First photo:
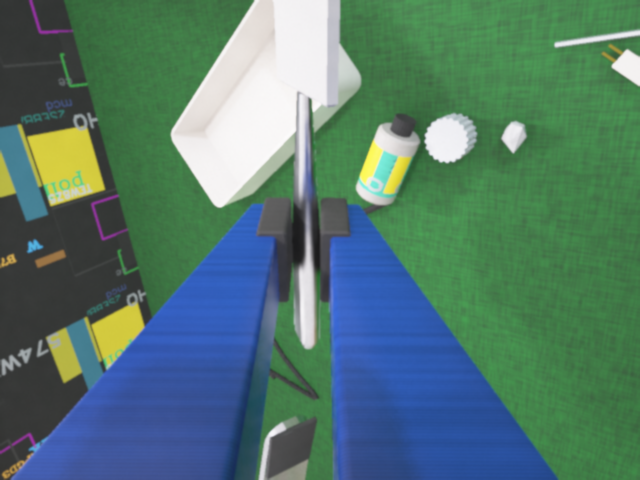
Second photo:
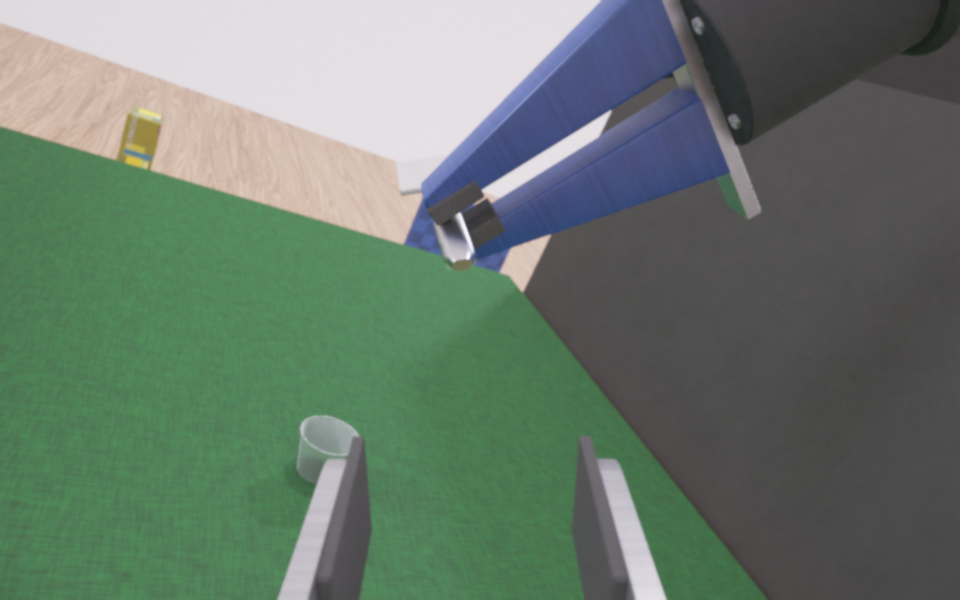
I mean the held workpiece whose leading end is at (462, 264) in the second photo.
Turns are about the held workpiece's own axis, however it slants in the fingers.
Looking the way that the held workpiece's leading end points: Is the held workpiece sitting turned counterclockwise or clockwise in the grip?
Counterclockwise
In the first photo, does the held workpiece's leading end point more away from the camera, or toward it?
Away
